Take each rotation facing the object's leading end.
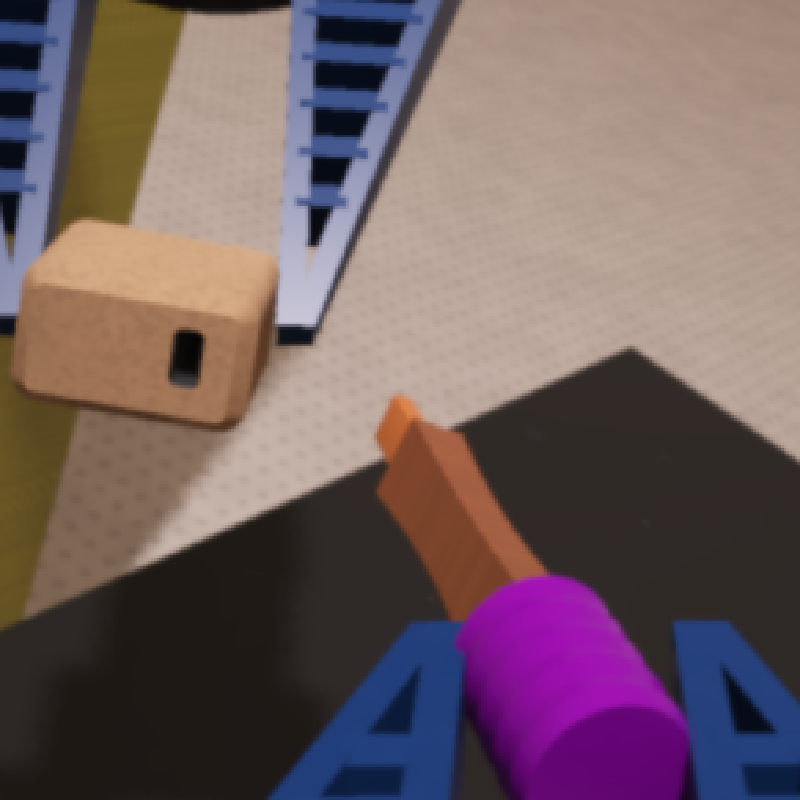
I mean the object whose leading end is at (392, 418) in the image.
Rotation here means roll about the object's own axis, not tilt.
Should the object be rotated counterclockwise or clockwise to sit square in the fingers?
clockwise
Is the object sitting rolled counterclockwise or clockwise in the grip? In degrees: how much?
counterclockwise, 28 degrees
